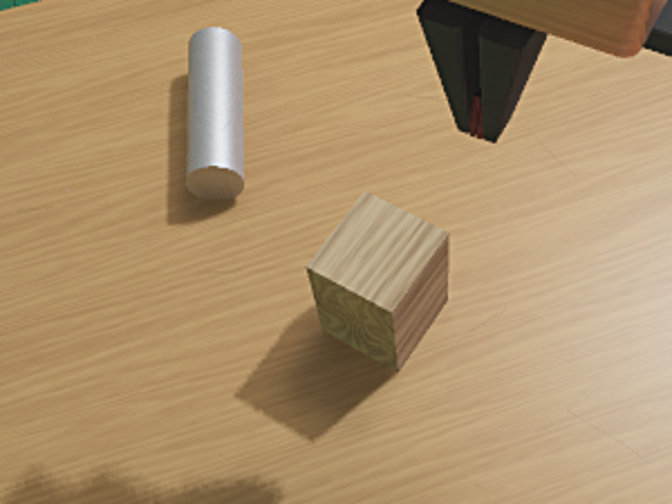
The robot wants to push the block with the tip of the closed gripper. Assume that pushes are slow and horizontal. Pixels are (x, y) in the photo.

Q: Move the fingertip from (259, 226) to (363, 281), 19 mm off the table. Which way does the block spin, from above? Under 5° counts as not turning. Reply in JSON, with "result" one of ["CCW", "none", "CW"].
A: {"result": "none"}

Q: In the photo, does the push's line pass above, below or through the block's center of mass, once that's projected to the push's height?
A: Through it

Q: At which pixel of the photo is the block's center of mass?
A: (382, 284)

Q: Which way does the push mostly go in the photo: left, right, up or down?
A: right
